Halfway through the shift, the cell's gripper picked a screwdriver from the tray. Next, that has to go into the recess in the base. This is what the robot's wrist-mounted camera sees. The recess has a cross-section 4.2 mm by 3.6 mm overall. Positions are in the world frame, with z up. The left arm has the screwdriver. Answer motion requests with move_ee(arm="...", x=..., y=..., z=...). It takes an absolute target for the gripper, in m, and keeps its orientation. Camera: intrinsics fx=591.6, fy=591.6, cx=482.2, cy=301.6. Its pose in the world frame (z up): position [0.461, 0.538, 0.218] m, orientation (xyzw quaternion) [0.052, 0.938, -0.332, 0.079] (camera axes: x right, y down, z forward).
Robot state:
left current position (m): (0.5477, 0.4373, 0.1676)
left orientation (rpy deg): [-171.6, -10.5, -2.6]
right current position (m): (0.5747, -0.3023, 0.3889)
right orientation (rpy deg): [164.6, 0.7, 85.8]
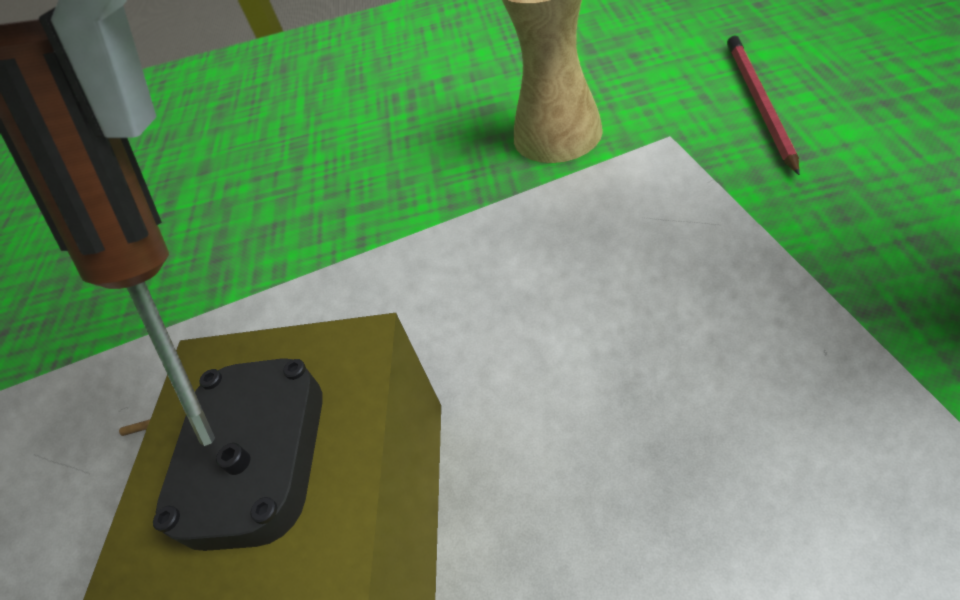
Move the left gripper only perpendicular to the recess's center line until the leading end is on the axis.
move_ee(arm="left", x=0.5466, y=0.4374, z=0.1676)

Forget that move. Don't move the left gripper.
move_ee(arm="left", x=0.5477, y=0.4373, z=0.1676)
